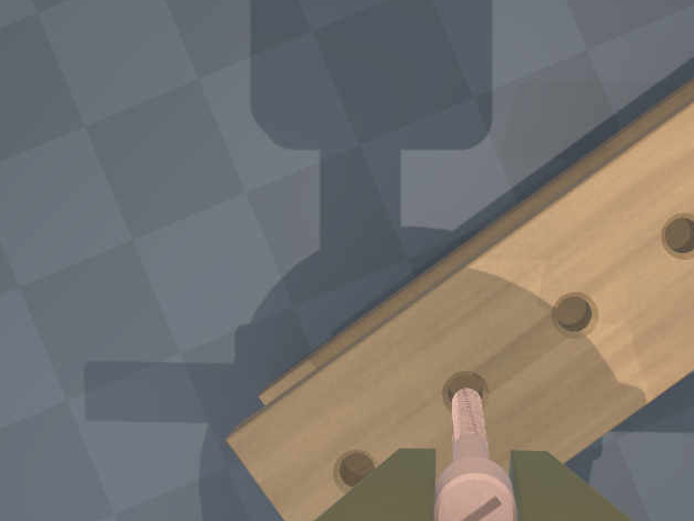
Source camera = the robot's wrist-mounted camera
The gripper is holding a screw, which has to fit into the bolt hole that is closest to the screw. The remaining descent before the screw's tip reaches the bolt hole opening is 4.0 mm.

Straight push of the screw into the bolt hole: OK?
Yes. It's lined up and straight, so push it straight in.
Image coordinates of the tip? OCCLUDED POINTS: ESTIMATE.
(466, 402)
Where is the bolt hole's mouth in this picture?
(465, 394)
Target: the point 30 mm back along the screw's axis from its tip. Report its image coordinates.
(473, 492)
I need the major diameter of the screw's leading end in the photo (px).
30 px
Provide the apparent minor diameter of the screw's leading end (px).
29 px
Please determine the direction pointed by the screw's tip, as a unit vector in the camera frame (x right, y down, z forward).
[0.00, -0.01, 1.00]
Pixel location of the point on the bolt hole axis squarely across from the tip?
(466, 402)
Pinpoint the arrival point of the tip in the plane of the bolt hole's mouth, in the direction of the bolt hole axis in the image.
(466, 394)
